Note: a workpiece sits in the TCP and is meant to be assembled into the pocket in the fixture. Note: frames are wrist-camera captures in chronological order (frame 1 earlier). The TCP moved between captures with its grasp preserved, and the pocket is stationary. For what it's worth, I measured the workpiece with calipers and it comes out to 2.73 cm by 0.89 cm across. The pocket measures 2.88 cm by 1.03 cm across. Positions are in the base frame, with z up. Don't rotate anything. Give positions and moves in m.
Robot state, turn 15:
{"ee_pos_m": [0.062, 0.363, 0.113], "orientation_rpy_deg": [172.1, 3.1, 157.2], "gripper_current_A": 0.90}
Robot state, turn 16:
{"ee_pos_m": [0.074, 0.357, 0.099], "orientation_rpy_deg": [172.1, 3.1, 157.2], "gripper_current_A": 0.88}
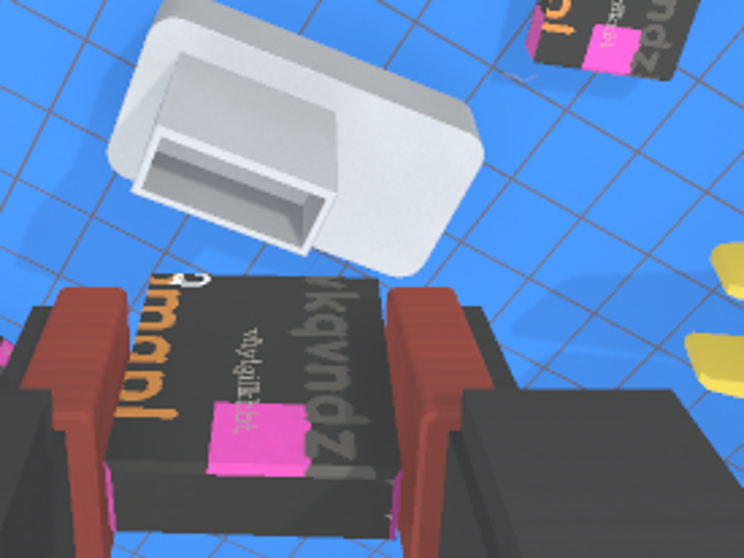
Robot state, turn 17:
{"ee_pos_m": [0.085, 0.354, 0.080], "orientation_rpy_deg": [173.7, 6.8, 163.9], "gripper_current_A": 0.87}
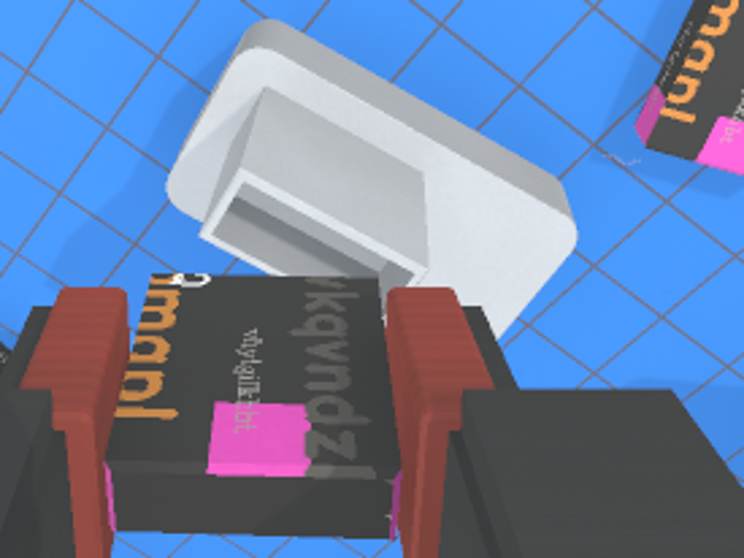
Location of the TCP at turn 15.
[0.062, 0.363, 0.113]
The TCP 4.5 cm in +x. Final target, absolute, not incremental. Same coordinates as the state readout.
[0.130, 0.354, 0.080]
